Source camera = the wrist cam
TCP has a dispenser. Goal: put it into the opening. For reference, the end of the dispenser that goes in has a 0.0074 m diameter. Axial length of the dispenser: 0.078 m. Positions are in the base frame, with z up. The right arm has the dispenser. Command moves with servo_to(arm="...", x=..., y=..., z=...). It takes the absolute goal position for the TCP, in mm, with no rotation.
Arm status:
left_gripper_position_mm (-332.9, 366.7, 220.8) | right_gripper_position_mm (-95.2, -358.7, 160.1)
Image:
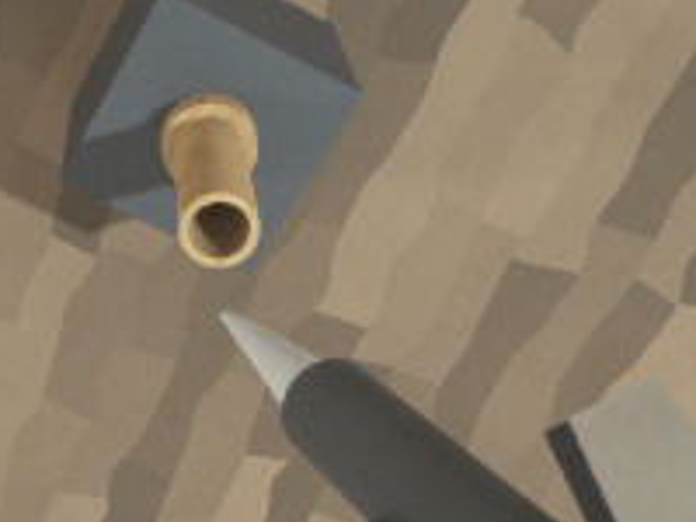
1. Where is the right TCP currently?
(-95.2, -358.7, 160.1)
